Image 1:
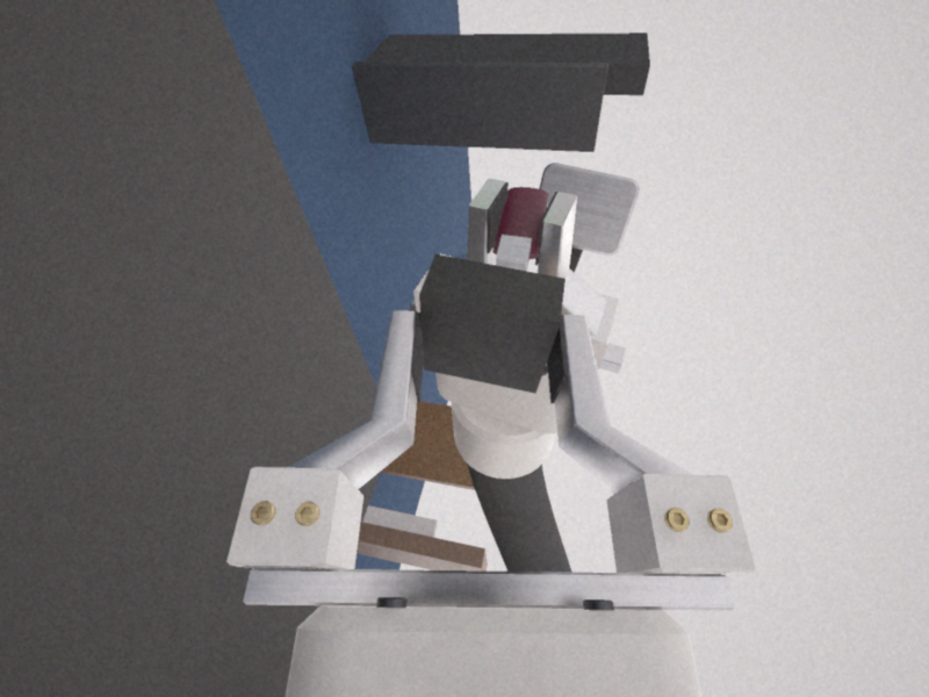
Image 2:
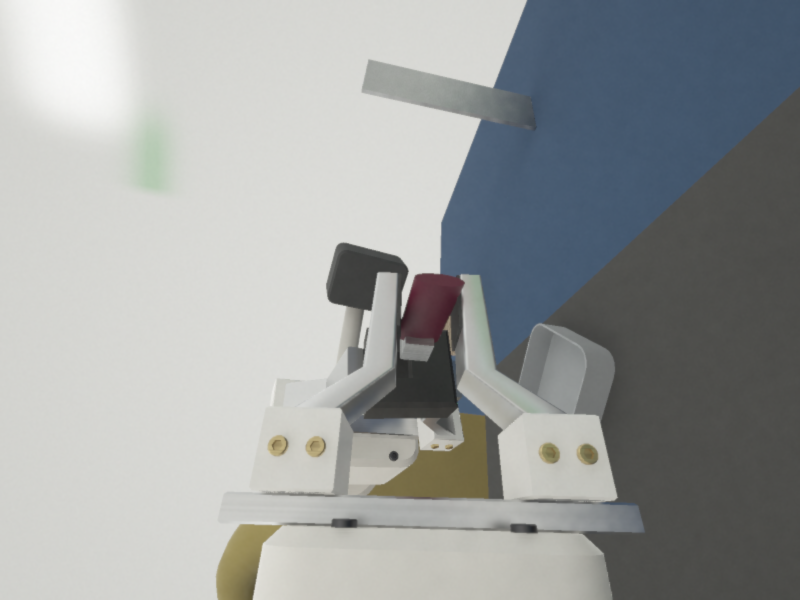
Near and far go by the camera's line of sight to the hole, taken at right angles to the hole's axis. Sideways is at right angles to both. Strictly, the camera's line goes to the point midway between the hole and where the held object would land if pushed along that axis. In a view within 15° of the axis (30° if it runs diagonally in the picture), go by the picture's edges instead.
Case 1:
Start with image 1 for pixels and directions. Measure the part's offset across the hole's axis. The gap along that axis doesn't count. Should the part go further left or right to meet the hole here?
right
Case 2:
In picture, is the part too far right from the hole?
No
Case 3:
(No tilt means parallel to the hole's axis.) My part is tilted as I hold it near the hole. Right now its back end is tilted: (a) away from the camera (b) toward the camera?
b
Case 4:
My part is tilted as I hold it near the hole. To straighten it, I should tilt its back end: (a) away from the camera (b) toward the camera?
a
